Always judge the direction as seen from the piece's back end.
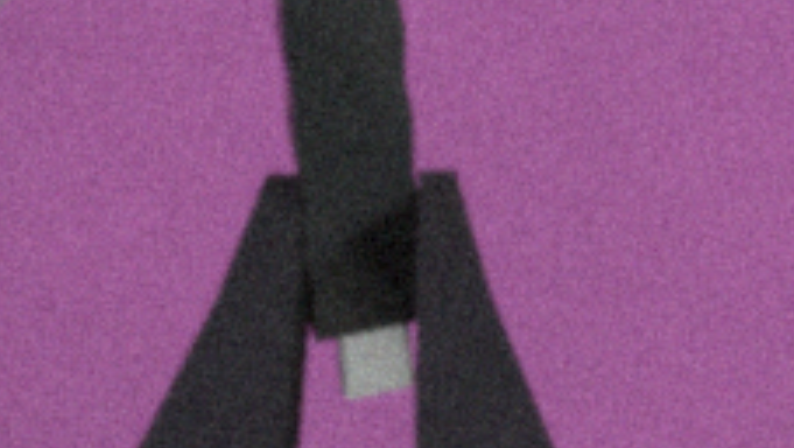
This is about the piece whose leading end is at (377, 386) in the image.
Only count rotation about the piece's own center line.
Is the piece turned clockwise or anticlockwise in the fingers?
anticlockwise
